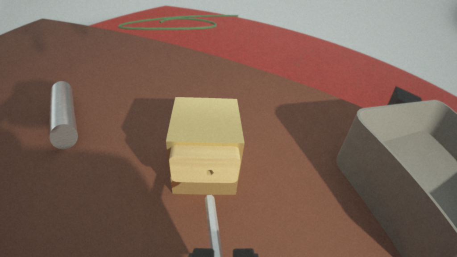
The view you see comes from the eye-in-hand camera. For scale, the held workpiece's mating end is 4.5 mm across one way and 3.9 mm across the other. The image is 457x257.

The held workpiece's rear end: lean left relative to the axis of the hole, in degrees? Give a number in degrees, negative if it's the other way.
-4.3
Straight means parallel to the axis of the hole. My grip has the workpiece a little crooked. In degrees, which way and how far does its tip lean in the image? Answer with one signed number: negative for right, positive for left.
4.3°
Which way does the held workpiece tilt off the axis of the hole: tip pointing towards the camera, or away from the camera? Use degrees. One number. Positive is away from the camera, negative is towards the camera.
+7.7
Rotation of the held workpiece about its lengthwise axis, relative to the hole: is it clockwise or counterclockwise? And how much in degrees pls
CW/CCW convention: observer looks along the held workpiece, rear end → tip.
Hard to tell from this view: somewhere between 4.0 deg clockwise and 36.0 deg counterclockwise. I'd look again from closer, or from another side.
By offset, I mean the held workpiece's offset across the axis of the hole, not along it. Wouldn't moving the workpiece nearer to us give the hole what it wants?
Yes
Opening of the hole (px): (209, 172)
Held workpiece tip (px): (209, 197)
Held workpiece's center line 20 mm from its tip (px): (213, 231)
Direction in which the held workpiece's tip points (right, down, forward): [-0.14, -0.51, 0.85]
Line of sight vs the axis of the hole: 48.6 deg
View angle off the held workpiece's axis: 46.9 deg
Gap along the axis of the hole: 14.3 mm
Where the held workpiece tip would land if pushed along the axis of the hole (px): (209, 175)
